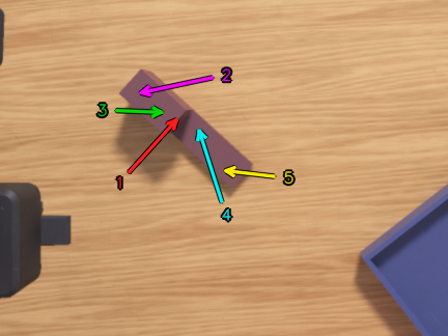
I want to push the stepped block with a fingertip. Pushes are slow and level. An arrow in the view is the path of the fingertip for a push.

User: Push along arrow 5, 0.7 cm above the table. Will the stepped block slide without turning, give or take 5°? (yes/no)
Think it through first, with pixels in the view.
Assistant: The push goes from (273, 176) to (225, 170).
In the view, it goes mostly left.
The center of mass is at (170, 113).
The push's line passes below the center of mass.
Pushing left, below the center of mass, turns it clockwise.
Answer: no
